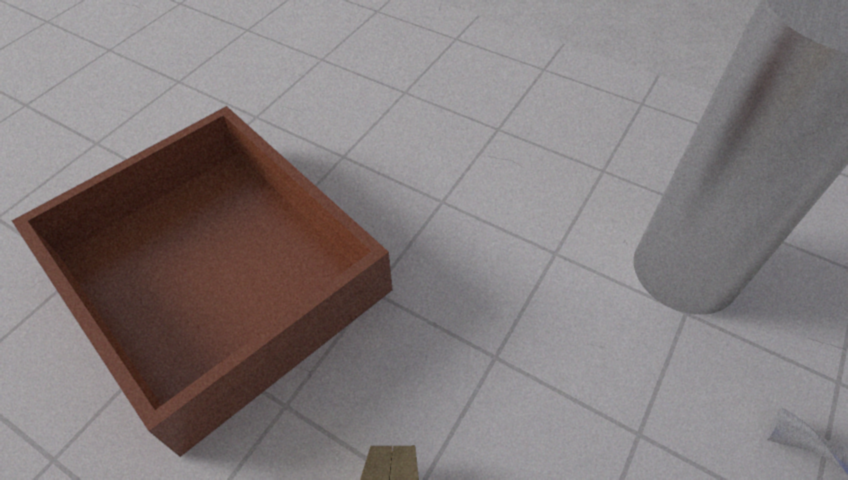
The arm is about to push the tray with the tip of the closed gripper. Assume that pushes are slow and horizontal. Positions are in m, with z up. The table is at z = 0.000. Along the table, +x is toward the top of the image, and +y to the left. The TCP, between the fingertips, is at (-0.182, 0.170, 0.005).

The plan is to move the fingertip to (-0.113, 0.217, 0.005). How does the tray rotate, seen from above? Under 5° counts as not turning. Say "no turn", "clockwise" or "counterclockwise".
counterclockwise
